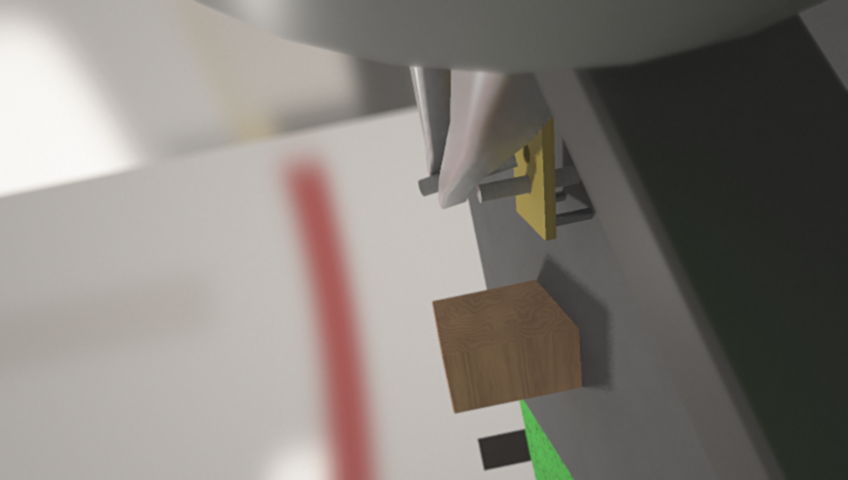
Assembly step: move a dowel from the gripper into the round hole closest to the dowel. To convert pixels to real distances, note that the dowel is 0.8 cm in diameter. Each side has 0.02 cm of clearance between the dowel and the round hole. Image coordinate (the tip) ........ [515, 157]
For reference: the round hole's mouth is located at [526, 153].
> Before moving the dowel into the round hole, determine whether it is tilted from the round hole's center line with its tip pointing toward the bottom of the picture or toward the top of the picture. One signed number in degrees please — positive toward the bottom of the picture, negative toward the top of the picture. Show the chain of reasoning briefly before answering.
Tip at [515, 157]
30 mm back along its center line: [447, 179]
If it were straight, that would be at [444, 171]
The difference has a component of 8.7 px toward the bottom of the picture
At about 2.37 px/mm, that's 8.7 / 2.37 = 3.7 mm
Its rear end leans asin(3.7 / 30) = 7° that way, so its tip points toward the top of the picture
=> -7

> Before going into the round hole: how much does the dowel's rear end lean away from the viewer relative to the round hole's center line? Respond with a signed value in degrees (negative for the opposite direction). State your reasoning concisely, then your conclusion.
If it were straight, the dowel would be seen about 73° from end-on
It's seen about 92° from end-on
Its rear end leans 92 - 73 = 19° away from the viewer, so its tip points toward the viewer
=> 19

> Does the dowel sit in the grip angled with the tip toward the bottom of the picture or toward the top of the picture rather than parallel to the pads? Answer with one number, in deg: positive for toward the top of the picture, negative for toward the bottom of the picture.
-7
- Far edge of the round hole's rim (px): [522, 154]
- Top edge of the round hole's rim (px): [524, 143]
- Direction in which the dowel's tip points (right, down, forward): [0.91, -0.25, -0.33]
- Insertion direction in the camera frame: [0.98, -0.20, 0.00]
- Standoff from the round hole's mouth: 4.6 mm
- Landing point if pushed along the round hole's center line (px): [526, 155]
